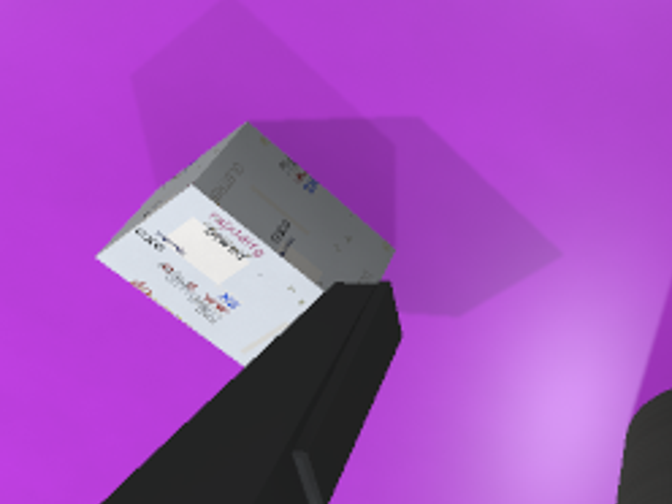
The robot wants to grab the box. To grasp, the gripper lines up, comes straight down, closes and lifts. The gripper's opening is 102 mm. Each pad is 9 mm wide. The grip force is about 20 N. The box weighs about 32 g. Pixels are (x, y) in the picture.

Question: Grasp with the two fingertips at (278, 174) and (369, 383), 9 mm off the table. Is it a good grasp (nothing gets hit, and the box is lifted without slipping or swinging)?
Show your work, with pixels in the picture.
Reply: Way in: a finger hits the box at (241, 224).
Answer: No
